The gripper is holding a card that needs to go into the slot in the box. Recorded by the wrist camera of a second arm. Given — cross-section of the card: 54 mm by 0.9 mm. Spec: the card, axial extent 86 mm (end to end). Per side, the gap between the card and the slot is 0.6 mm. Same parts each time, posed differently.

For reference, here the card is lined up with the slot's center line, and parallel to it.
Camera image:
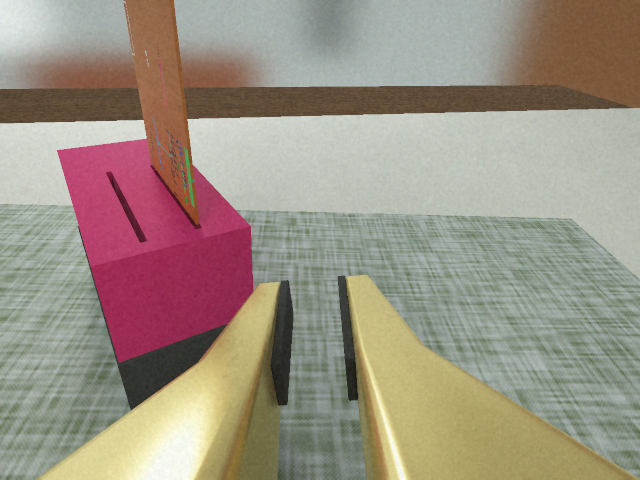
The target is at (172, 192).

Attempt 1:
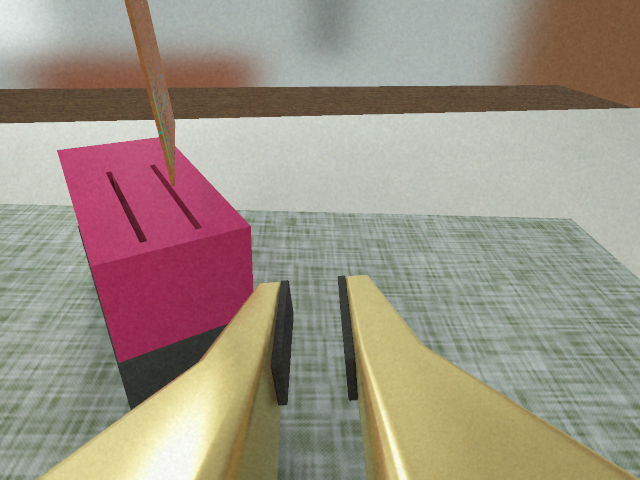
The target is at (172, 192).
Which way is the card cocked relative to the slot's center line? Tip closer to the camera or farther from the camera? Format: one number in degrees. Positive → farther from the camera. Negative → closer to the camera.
0.0

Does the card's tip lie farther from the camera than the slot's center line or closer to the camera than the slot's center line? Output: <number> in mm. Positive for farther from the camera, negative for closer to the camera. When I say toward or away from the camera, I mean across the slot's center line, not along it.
-6.5

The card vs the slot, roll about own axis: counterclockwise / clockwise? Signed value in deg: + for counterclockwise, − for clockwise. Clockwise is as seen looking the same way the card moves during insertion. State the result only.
-16.3

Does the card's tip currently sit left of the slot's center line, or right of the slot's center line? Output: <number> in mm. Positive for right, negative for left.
+2.3
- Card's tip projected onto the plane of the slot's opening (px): (180, 200)
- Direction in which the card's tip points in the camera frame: [0.04, 0.83, 0.55]
